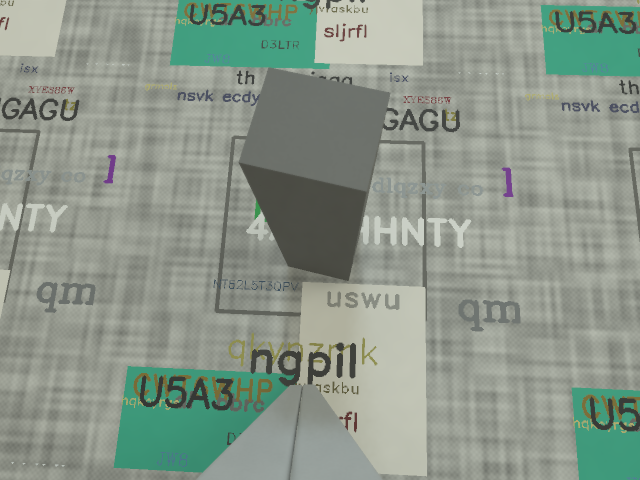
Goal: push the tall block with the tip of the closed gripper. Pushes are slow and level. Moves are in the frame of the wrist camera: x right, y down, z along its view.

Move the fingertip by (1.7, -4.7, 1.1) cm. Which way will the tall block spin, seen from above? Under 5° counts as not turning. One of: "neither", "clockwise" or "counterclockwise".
counterclockwise
